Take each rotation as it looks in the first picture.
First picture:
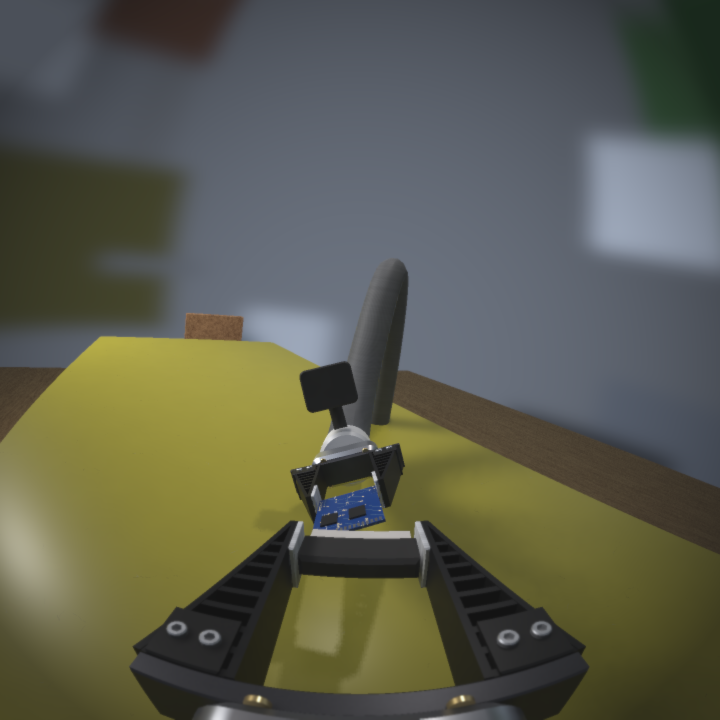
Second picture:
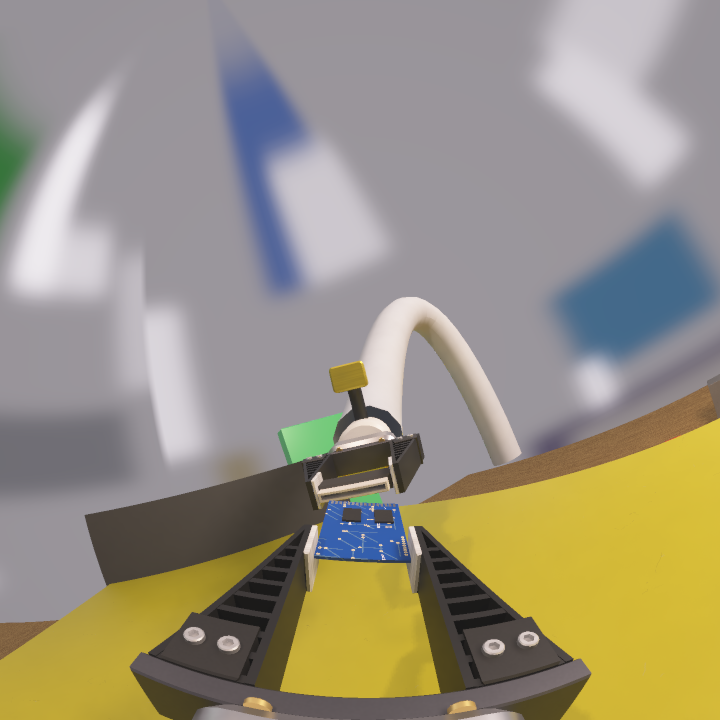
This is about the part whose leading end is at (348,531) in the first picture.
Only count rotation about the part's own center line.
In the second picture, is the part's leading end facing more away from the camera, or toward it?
Away
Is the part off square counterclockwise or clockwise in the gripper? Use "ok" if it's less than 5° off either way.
ok
